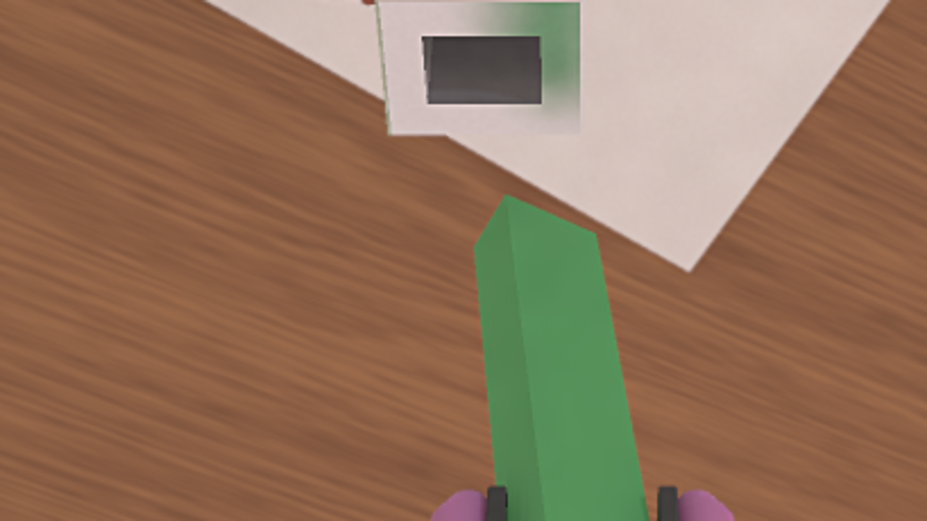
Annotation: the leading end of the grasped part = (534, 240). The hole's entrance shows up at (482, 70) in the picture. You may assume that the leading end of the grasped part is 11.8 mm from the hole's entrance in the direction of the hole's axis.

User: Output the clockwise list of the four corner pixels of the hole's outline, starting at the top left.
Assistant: (421, 36), (540, 36), (542, 103), (427, 103)
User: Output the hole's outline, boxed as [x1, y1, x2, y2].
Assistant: [421, 36, 542, 103]
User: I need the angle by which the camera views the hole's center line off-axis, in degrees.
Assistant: 37
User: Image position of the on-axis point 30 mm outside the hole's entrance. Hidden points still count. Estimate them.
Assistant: (470, 304)
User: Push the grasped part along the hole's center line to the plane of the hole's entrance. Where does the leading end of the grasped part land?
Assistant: (536, 155)
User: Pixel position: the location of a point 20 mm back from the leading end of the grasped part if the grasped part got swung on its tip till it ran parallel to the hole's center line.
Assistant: (531, 403)
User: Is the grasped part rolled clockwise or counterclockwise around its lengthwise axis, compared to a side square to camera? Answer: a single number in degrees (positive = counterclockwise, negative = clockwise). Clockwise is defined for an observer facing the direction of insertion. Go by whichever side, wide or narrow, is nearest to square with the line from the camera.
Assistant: -35
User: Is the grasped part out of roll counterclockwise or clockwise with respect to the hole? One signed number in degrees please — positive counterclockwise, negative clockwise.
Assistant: -30
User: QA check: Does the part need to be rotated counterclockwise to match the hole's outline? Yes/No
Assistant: Yes
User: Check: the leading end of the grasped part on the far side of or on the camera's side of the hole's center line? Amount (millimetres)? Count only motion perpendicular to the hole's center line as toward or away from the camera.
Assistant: 9.3 mm to the far side
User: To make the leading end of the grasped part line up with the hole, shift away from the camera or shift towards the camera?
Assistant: Towards
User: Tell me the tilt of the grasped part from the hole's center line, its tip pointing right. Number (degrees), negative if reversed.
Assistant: -5
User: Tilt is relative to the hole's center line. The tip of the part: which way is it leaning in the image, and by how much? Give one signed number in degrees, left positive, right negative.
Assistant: 5°
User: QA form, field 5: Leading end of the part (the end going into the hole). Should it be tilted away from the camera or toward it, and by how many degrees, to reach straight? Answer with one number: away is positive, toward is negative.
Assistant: -10°
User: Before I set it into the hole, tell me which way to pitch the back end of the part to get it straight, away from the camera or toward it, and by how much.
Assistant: Away from the camera by 10°
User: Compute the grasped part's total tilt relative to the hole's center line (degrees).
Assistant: 11
